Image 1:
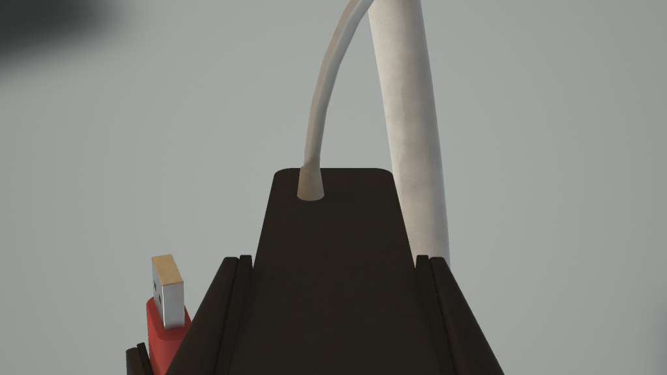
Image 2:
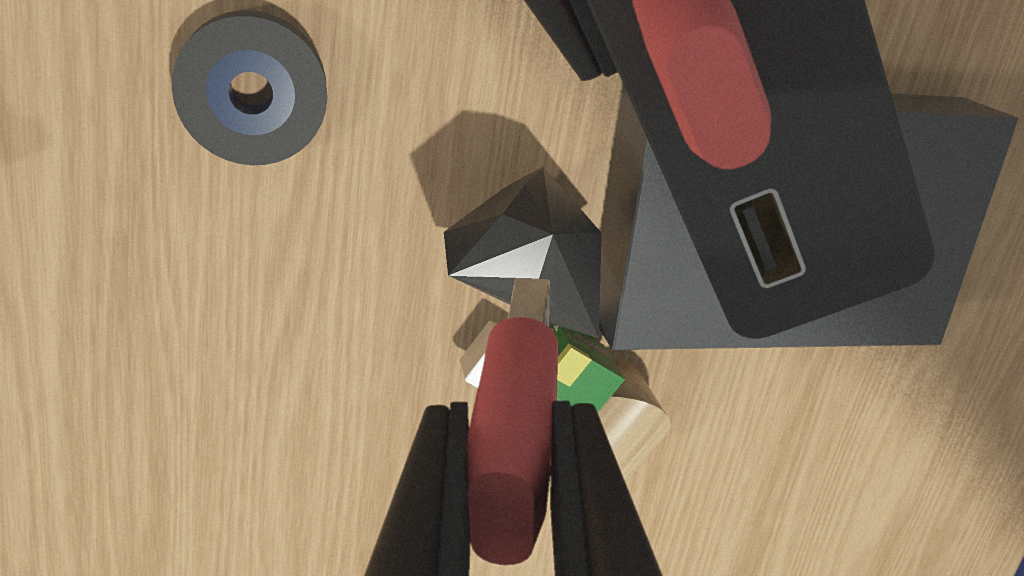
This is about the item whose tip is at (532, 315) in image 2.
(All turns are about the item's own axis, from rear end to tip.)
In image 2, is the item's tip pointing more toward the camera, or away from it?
away
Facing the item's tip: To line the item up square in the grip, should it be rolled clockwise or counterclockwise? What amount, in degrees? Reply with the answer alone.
counterclockwise, 0.2°
